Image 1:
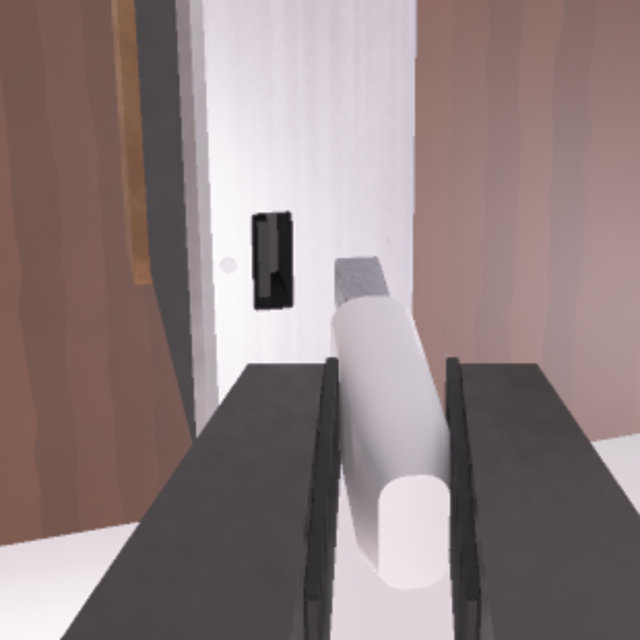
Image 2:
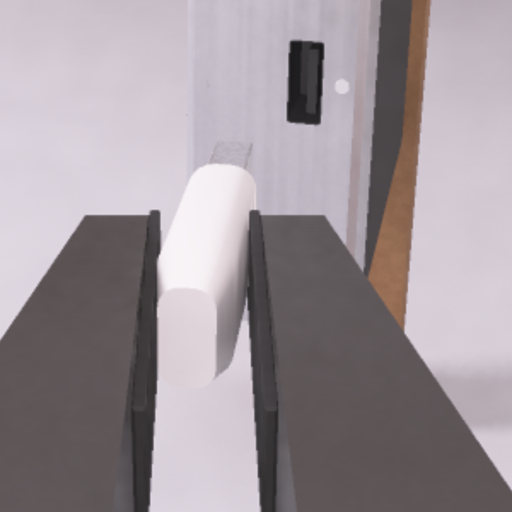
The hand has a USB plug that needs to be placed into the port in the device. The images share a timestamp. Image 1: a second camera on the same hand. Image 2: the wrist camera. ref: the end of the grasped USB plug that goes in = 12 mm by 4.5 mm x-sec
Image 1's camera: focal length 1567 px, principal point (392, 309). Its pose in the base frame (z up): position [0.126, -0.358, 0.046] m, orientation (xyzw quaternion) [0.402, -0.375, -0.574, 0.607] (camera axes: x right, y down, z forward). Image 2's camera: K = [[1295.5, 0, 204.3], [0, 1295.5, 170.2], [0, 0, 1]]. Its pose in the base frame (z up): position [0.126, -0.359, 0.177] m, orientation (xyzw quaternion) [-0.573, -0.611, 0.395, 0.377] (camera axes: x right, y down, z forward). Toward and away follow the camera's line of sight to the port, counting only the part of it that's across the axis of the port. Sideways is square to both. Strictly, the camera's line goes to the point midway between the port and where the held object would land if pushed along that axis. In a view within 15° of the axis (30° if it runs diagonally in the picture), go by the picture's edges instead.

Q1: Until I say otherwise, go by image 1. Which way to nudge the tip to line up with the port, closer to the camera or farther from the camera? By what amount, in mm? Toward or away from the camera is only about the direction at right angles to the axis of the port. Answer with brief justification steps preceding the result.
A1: Image 1: tip at (356, 309), port at (272, 261)
Image 2: tip at (234, 186), port at (305, 83)
Let g be the gap along the axis, d the offset away from image 1's camera, and s the offset to the right in image 1
s ≈ 6.0 mm
In image 1 it looks 8.0 mm out along the axis: 0.39 g + 0.92 d - 0.04 s = 8.0
In image 2 it looks 15.4 mm out along the axis: 0.37 g - 0.66 d + 0.66 s = 15.4
Solving: g = 26.7 mm, d = -2.4 mm
Answer: 2.4 mm farther
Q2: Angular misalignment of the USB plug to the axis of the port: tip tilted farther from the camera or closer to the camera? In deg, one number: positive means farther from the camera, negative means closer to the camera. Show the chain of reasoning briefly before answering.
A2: If it were straight, the USB plug would be seen about 26° from end-on
It's seen about 27° from end-on
Its tail end leans 27 - 26 = 1° farther from the camera, so its tip points closer to the camera
Answer: -1
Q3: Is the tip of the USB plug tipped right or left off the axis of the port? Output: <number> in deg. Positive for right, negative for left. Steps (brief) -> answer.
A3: Tip at (356, 309)
30 mm back along its center line: (395, 463)
If it were straight, that would be at (429, 444)
The difference has a component of 38.0 px left
At about 11.65 px/mm, that's 38.0 / 11.65 = 3.3 mm
Its tail end leans asin(3.3 / 30) = 6° that way, so its tip points right
Answer: 6
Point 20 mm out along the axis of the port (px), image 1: (302, 328)
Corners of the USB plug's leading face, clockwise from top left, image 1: (334, 257), (378, 255), (377, 359), (335, 362)
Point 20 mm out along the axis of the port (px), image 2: (280, 134)
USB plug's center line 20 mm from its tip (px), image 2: (213, 251)
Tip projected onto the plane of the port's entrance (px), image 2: (272, 111)
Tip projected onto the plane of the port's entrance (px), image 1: (309, 221)
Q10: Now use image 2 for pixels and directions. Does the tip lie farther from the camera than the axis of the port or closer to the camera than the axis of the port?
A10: Farther
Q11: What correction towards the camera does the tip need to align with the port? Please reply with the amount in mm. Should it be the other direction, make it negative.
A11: 6.1
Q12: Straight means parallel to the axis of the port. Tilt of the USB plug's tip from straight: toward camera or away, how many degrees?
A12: Away, 5°
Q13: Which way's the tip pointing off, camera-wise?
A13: Away from the camera.
